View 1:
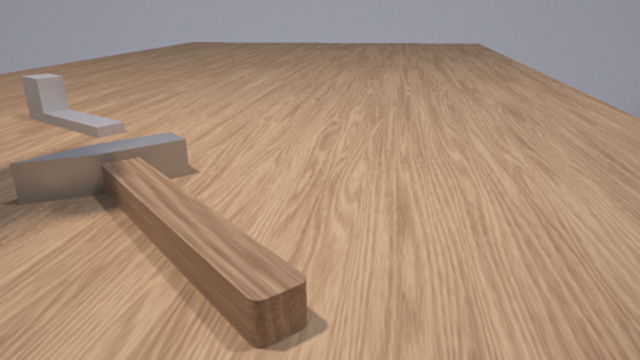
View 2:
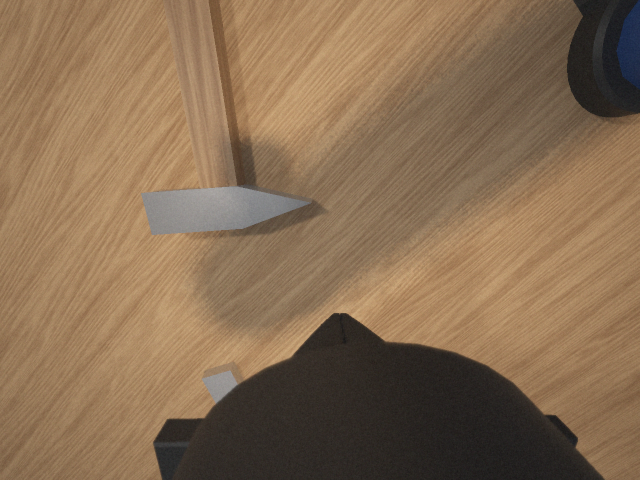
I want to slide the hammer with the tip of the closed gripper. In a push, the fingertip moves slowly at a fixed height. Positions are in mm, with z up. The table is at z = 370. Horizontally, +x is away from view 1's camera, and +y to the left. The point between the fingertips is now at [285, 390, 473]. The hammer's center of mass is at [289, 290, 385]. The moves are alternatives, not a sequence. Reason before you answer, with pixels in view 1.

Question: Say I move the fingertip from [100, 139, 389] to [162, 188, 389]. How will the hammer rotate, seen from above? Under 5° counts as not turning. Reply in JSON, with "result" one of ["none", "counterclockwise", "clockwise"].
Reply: Center of mass: [126, 169]
Path: [333, 325] to [229, 244]
Looking along the push, its line passes 1 mm right of the center of mass.
That leaves almost no lever to turn it.
Answer: {"result": "none"}

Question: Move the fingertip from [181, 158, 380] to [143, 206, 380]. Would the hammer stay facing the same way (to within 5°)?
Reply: Center of mass: [126, 169]
Path: [294, 242] to [186, 281]
Looking along the push, its line passes 167 mm left of the center of mass.
Pushing on the left turns it clockwise.
Answer: No.
